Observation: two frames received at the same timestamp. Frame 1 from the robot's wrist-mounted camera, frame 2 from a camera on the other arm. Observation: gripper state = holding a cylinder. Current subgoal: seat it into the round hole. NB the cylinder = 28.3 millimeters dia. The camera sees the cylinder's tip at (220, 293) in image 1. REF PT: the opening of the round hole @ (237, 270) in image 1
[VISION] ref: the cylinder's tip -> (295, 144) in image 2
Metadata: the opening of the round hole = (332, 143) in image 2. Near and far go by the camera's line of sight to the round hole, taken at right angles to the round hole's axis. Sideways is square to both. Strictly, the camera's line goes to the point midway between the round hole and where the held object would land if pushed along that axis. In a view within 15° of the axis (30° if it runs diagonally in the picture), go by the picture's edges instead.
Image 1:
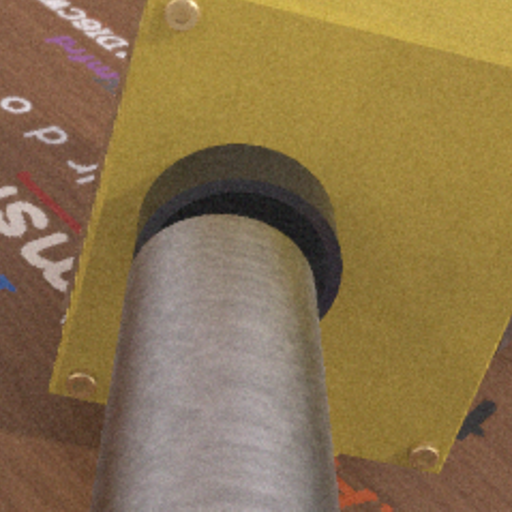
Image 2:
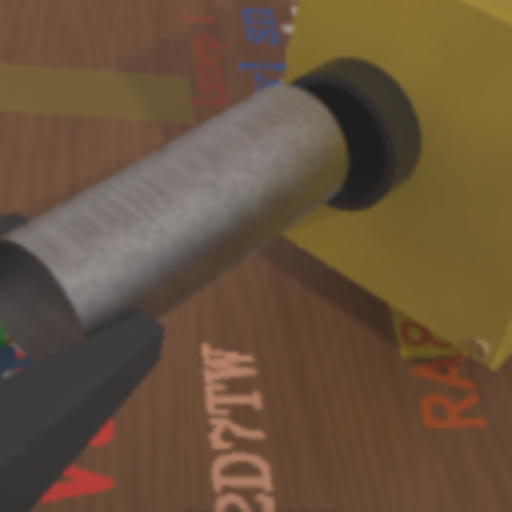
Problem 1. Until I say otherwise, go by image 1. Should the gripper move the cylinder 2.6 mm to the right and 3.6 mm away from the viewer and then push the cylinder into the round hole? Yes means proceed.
Yes. It's already straight, so go ahead.
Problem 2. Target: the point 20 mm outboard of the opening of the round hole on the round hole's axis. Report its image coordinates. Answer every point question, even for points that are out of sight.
(238, 358)
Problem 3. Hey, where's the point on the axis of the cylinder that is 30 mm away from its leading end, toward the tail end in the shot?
(216, 459)
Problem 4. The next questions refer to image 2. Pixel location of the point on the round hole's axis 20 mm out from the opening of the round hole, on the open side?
(278, 179)
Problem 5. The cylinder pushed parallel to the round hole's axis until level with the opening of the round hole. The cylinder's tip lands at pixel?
(323, 126)
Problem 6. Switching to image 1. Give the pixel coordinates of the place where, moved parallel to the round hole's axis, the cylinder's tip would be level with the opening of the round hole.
(221, 251)
